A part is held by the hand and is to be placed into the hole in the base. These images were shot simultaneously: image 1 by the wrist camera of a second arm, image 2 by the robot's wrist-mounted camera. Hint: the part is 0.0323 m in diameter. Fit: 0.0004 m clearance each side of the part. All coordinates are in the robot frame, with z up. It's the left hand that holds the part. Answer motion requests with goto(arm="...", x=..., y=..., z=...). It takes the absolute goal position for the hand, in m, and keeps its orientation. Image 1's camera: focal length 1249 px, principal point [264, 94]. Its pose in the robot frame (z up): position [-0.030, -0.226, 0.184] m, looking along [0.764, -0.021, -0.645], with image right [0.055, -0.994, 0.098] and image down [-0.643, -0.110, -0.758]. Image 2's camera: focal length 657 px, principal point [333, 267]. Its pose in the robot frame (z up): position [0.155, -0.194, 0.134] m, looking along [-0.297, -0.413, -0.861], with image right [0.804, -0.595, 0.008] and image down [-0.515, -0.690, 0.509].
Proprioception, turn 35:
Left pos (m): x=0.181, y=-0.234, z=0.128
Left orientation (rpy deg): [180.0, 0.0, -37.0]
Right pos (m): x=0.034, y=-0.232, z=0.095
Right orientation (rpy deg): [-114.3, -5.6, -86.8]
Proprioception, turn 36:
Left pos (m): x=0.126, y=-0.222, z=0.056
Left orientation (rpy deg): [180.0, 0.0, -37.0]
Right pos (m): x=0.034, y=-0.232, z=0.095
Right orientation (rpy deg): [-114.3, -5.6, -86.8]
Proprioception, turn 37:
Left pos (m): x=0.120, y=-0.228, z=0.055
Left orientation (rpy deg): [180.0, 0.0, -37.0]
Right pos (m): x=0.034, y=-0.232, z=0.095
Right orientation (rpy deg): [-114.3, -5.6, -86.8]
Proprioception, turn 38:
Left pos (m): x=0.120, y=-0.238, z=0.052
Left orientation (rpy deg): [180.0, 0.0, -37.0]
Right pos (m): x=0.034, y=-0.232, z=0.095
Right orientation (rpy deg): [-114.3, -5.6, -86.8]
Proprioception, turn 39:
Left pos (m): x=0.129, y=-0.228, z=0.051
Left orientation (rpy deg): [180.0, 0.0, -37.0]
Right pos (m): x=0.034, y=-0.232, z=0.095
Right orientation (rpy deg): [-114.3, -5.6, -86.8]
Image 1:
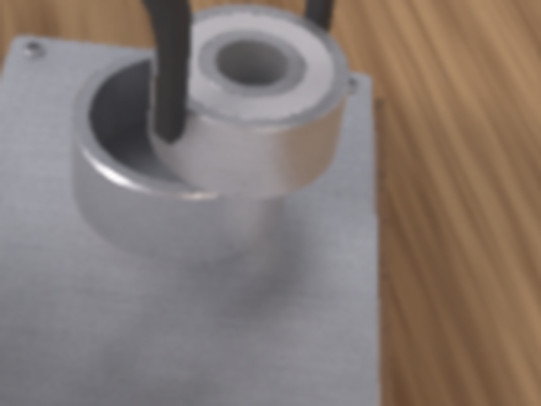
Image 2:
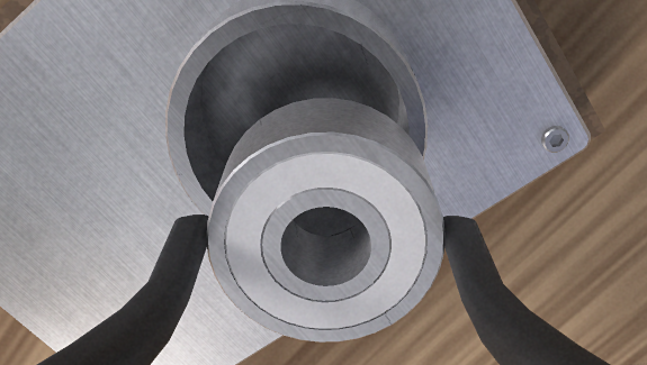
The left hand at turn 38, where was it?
x=0.120, y=-0.238, z=0.052
